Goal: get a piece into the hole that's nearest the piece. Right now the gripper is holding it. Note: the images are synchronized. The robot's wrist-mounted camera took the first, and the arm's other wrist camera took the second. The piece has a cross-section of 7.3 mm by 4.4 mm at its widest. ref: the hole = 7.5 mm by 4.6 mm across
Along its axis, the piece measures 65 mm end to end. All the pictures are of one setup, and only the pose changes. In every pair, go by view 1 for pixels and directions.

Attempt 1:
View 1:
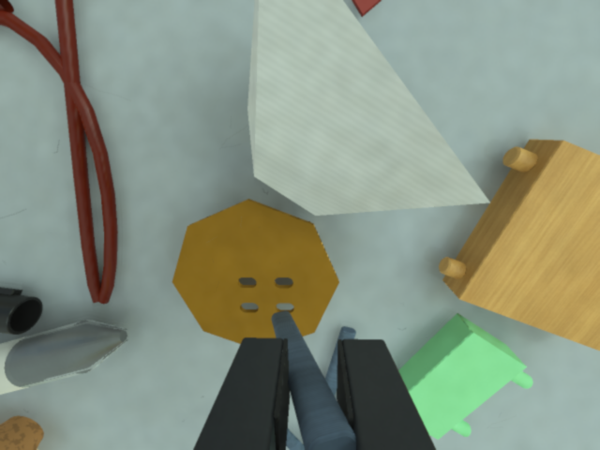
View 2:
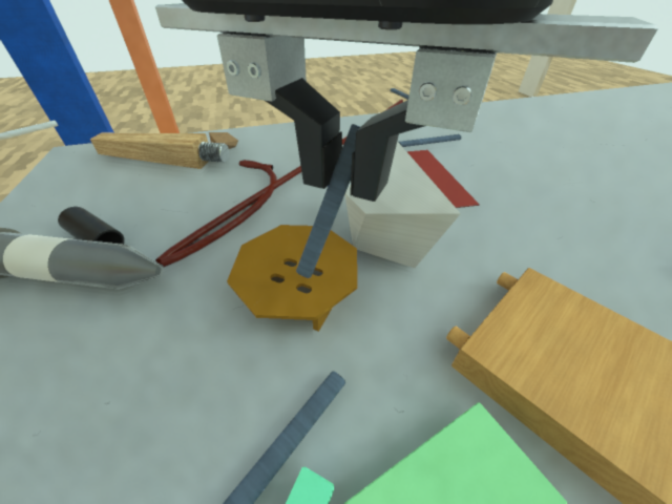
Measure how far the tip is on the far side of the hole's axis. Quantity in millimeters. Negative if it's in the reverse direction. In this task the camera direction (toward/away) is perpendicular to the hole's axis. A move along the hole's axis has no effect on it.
-1.4
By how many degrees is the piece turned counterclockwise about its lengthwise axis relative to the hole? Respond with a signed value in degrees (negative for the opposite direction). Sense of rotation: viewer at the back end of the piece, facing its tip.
5.8
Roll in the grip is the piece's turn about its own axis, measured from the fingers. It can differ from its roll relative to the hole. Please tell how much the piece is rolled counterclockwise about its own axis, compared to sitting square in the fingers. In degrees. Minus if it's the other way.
8.2
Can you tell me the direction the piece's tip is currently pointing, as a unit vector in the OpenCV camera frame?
[-0.16, 0.09, 0.98]

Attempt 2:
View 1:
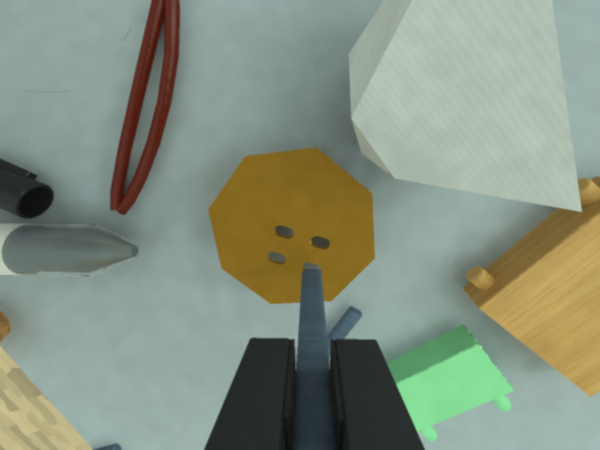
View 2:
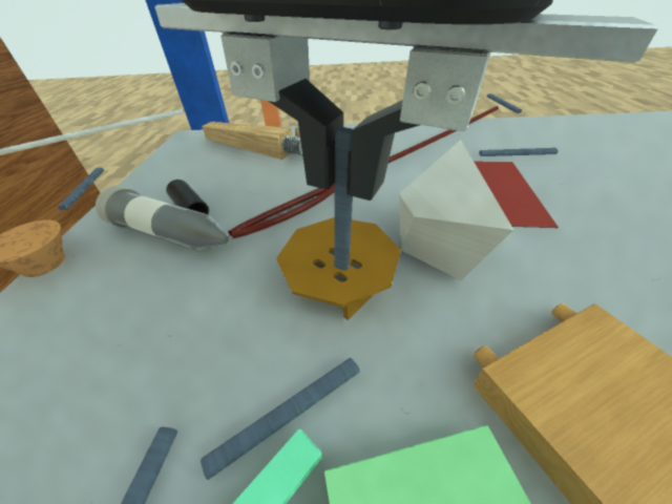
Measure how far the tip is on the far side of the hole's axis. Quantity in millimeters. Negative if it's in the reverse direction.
-1.2
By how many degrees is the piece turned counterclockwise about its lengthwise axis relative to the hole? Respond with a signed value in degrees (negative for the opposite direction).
17.1
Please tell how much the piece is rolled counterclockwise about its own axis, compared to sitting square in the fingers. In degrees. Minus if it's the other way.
0.0
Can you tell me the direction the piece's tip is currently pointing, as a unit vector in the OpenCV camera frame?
[0.05, -0.28, 0.96]

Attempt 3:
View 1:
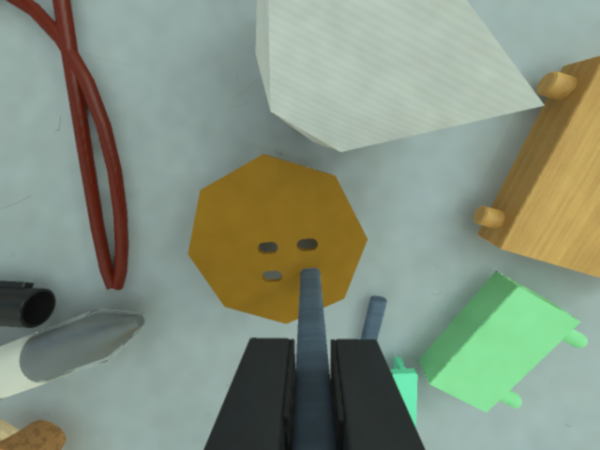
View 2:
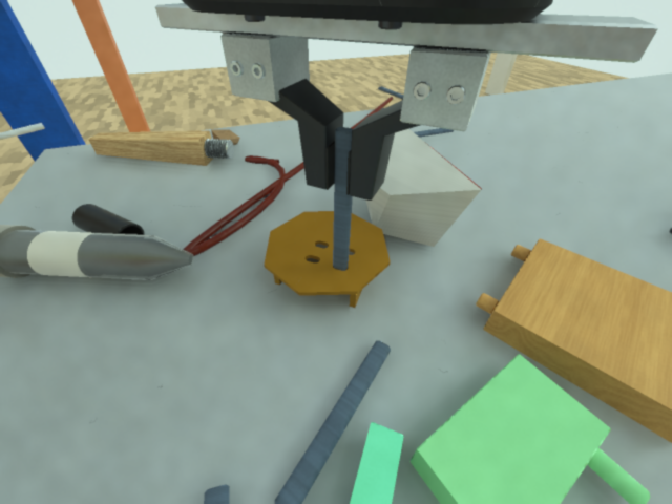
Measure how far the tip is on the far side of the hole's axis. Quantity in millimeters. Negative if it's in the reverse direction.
0.0
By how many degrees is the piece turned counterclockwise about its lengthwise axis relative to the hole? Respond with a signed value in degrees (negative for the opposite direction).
0.0
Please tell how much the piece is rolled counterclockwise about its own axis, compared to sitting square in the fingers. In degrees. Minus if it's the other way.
4.8
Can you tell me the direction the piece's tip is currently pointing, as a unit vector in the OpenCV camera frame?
[0.04, -0.28, 0.96]

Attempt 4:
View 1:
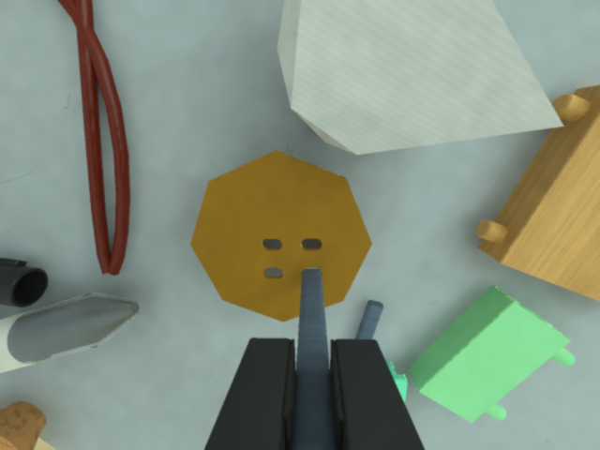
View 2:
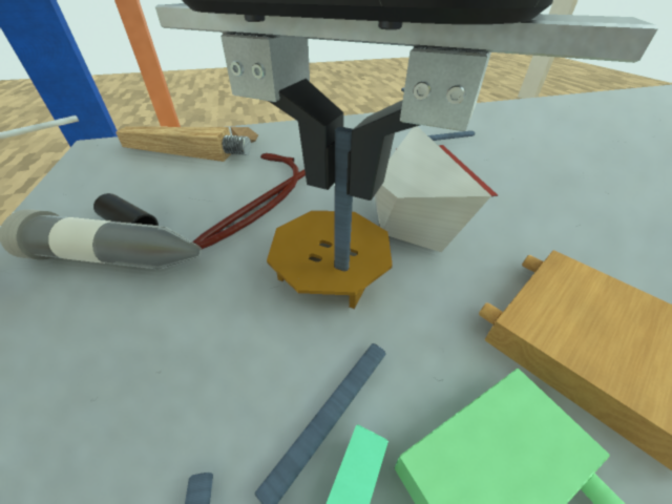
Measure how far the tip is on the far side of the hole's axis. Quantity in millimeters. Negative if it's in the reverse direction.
0.0
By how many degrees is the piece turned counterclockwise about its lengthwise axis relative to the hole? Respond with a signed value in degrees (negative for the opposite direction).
0.0
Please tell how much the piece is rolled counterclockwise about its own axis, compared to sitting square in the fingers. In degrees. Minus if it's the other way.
0.0
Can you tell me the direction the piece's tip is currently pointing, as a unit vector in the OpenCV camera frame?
[0.05, -0.28, 0.96]

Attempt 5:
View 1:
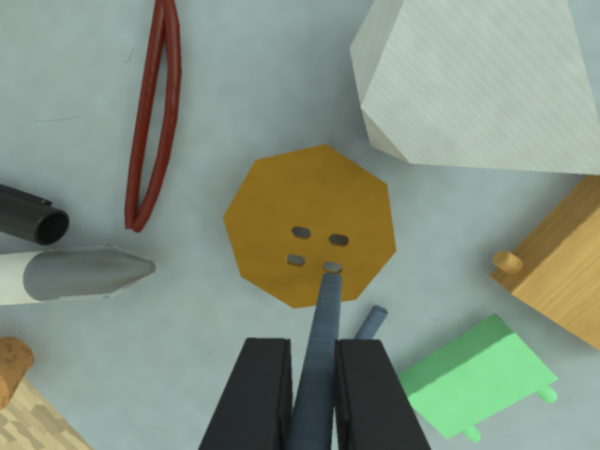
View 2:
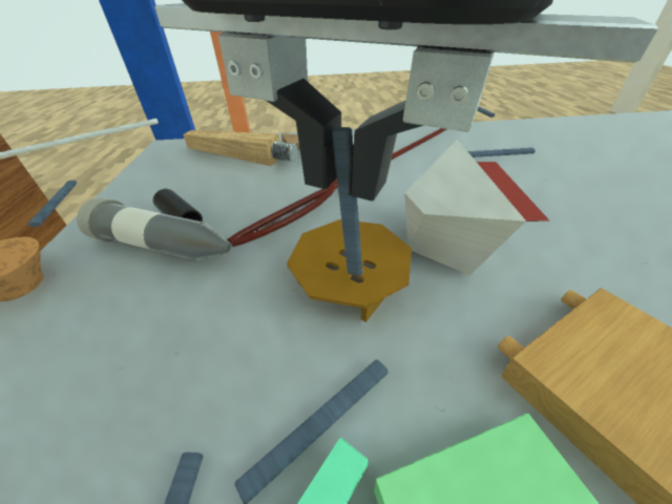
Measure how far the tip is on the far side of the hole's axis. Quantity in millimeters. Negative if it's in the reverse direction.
1.5
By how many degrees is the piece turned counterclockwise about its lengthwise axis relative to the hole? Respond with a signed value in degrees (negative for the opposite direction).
11.2
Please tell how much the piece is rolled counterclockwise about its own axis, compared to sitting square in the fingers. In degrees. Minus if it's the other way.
-0.1
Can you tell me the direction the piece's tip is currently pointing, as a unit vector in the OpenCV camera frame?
[0.19, -0.25, 0.95]
